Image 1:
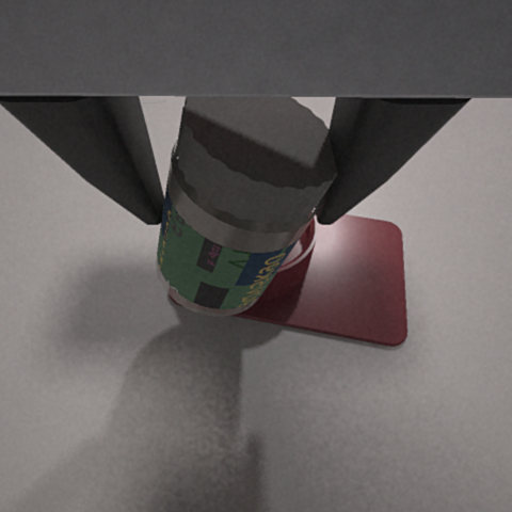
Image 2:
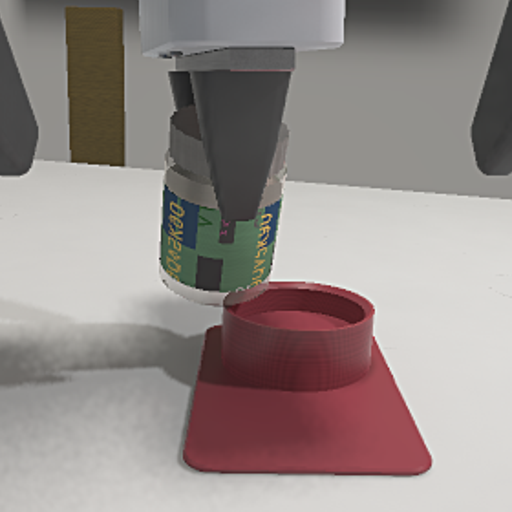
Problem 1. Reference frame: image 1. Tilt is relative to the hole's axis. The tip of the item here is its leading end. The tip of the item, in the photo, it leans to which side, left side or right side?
left
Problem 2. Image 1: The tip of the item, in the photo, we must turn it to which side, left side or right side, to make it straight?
right
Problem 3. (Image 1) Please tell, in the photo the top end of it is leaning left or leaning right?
right
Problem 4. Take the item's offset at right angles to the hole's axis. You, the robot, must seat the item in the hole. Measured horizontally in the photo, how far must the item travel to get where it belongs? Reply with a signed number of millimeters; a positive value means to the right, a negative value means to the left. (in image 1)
+19.0 mm
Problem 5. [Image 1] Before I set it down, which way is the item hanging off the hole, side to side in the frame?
Left
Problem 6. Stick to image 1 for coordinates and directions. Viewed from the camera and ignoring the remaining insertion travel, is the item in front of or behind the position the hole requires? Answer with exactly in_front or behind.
in_front
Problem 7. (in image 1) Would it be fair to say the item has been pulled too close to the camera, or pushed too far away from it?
pulled
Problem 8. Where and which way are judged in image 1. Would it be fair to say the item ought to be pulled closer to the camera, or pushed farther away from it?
pushed
